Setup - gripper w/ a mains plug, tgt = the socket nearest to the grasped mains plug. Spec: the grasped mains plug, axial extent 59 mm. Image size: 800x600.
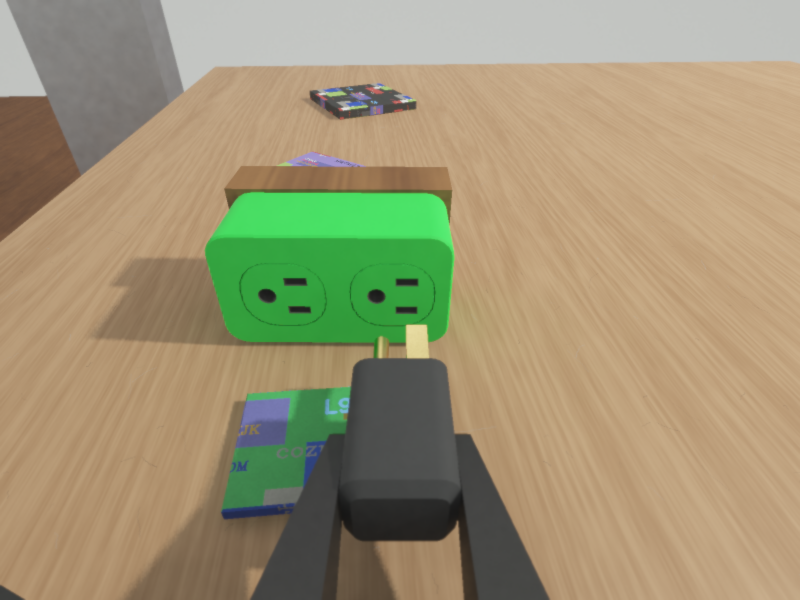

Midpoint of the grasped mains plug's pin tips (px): (399, 341)
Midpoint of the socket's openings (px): (392, 296)
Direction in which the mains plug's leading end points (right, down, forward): [0.00, -0.60, 0.80]
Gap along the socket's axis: 24.3 mm
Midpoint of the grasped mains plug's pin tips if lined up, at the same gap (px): (391, 341)
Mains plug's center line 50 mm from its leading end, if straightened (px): (400, 485)
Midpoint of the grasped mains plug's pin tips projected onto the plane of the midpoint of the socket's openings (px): (399, 296)
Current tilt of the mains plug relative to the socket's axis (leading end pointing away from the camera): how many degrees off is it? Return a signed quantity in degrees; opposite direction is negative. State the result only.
0
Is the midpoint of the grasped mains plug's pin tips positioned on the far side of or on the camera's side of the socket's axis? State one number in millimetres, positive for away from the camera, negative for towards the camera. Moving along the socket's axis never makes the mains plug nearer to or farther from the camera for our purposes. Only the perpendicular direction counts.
-0.3
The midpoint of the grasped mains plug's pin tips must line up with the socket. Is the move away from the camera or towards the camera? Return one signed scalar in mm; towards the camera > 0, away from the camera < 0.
-0.3
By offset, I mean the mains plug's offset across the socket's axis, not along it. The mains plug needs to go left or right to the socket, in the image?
Left
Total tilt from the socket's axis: 0 deg
